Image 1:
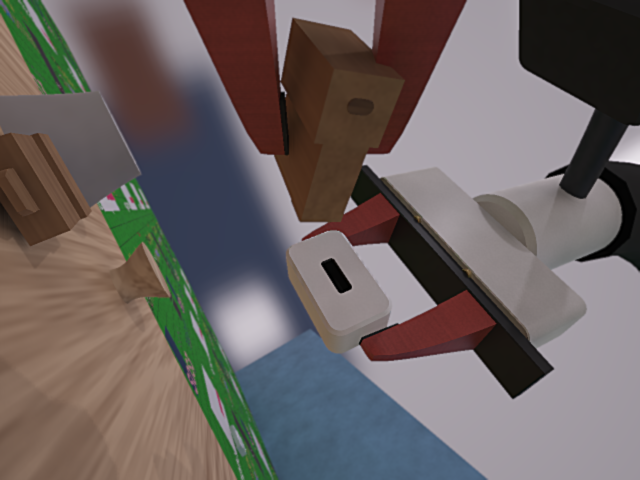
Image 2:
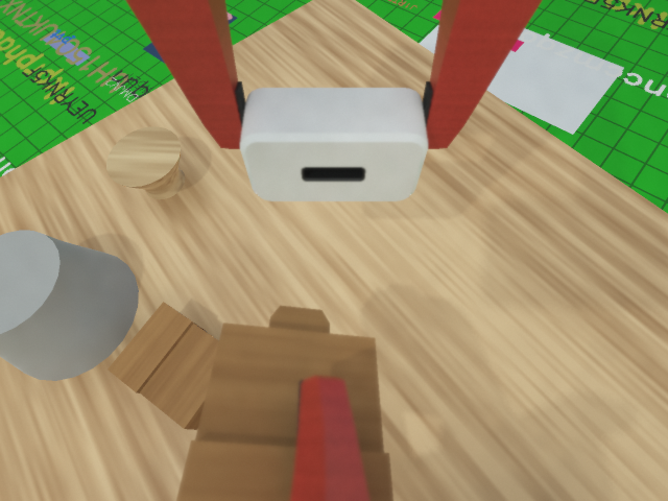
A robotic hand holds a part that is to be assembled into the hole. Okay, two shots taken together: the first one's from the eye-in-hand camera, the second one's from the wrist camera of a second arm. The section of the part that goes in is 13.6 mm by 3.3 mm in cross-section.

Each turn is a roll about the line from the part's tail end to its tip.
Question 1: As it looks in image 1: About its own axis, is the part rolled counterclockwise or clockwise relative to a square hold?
counterclockwise
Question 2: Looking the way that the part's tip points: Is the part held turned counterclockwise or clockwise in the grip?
counterclockwise
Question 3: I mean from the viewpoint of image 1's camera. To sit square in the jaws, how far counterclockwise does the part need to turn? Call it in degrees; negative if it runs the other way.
-19
